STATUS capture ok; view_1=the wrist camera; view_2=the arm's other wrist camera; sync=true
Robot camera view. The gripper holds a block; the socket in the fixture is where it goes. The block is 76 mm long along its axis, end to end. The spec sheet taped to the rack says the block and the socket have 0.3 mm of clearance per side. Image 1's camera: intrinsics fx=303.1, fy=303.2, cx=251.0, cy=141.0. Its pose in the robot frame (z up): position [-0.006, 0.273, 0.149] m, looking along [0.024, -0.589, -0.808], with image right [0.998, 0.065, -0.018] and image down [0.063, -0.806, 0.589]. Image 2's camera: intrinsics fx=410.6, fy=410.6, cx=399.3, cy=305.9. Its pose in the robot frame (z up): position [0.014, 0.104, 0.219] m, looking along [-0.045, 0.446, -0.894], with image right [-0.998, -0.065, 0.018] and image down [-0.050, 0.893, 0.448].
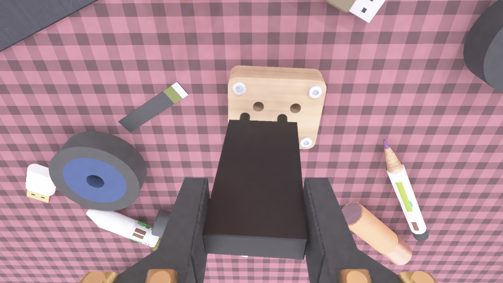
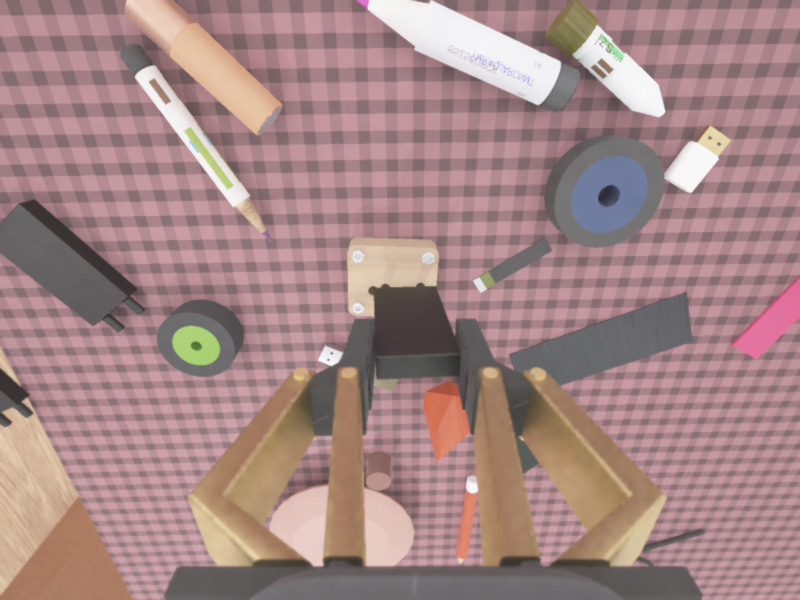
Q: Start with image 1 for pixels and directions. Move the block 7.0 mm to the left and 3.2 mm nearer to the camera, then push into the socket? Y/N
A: No. That move goes the wrong way. Swing the block's back end 3 degrees to the right, pivoting on its tip. Roll it 2 degrees clockwise, as seen from its back end. Move the block 7.0 mm to the right and 3.2 mm nearer to the camera. Then guide it straight in.
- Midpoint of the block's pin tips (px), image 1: x=263, y=116
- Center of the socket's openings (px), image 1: x=276, y=107
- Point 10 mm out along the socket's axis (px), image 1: x=278, y=117
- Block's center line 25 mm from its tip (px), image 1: x=261, y=147
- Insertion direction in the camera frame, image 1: [0.02, -0.59, 0.81]
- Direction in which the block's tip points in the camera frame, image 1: [0.07, -0.60, 0.80]
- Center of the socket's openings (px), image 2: x=390, y=291
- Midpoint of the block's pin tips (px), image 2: x=402, y=286
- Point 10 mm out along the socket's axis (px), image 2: x=390, y=299
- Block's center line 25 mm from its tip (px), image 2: x=406, y=307
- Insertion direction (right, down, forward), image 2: [-0.02, -0.45, 0.89]
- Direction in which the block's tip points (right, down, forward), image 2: [-0.07, -0.44, 0.90]
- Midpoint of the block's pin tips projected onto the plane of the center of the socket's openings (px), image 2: x=402, y=284
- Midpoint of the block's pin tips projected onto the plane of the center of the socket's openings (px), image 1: x=263, y=114

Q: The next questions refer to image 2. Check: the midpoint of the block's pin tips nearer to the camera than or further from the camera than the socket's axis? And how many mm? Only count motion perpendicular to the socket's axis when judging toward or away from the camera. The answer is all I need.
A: 3.7 mm nearer
